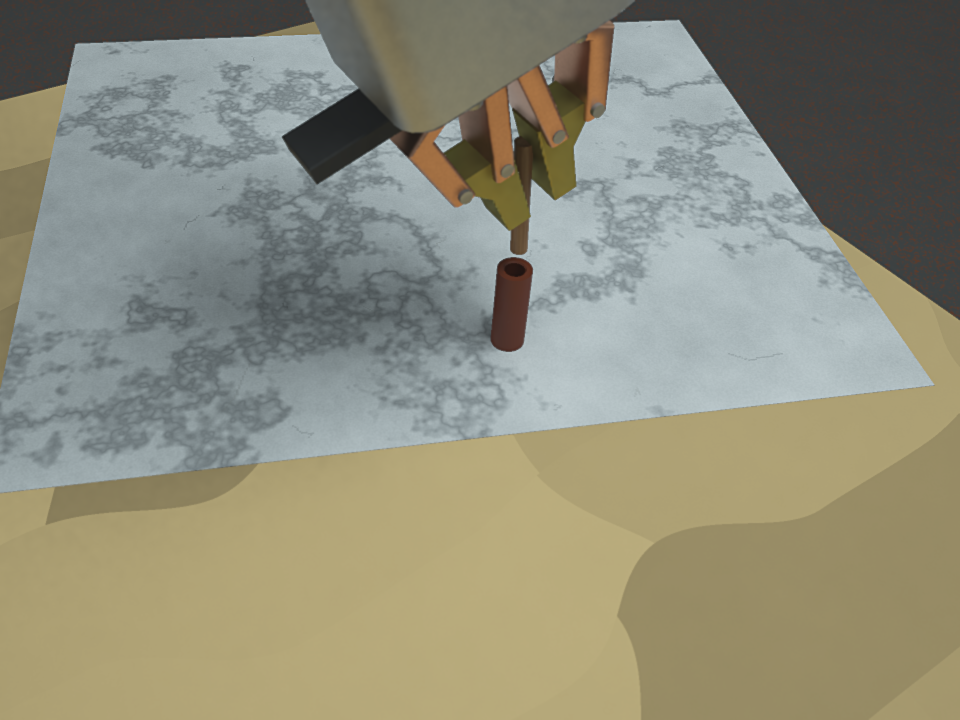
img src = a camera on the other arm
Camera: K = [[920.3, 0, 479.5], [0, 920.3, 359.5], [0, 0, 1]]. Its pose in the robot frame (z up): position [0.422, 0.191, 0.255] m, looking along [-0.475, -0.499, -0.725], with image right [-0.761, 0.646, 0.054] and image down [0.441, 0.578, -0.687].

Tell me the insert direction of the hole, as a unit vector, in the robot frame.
[0.00, 0.00, -1.00]
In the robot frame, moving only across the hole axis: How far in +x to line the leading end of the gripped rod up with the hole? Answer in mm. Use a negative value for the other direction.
-0.1
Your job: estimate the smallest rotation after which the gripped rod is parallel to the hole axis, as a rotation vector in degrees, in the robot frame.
[0, -3, 0]
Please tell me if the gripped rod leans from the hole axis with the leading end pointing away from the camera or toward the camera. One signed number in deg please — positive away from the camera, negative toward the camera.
2.1
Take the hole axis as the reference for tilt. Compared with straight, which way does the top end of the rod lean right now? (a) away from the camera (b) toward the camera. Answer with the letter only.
b
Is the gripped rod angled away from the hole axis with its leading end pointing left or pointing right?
Right
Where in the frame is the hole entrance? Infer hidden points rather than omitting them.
x=515, y=268
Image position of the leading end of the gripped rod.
x=518, y=249
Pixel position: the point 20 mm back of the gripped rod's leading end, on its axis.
x=520, y=204
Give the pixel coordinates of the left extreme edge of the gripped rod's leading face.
x=509, y=248
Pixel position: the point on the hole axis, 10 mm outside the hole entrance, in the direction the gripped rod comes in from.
x=517, y=247
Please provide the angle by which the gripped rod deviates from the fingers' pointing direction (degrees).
16.0
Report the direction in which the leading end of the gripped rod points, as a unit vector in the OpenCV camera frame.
[0.00, 0.66, 0.75]
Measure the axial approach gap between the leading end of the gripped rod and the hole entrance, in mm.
9.9
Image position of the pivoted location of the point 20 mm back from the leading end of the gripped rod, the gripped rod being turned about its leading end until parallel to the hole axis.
x=523, y=203
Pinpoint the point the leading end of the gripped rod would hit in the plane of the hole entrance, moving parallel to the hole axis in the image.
x=516, y=270
